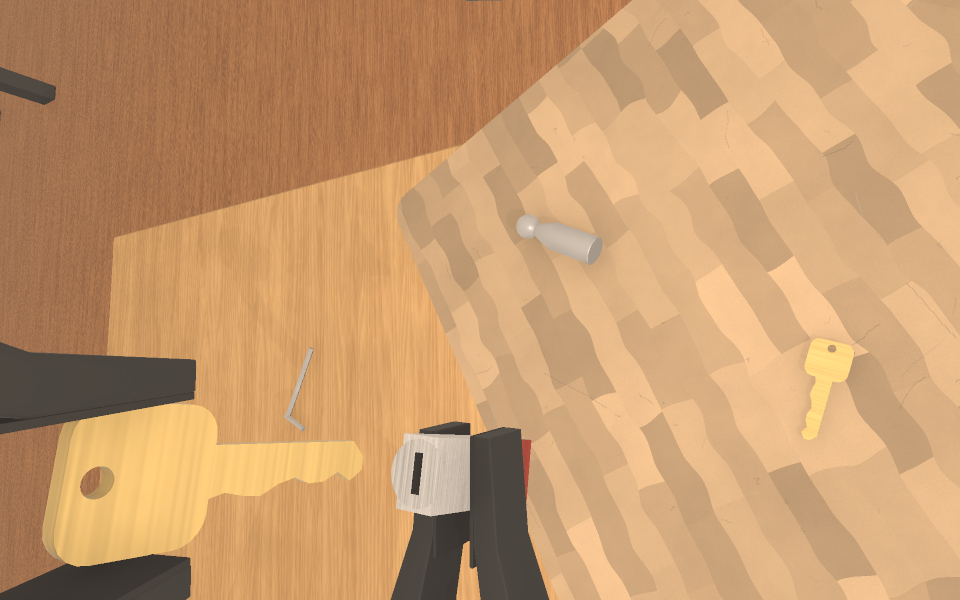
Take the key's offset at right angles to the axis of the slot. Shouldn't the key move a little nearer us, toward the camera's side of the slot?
Yes
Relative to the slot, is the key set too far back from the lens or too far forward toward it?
Too far back from the lens, 1.1 mm.
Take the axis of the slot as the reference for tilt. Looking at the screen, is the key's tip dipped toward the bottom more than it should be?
No
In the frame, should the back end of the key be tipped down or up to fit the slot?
up
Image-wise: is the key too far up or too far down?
Too far up
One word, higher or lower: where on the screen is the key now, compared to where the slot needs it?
higher
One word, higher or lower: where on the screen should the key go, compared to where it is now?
lower
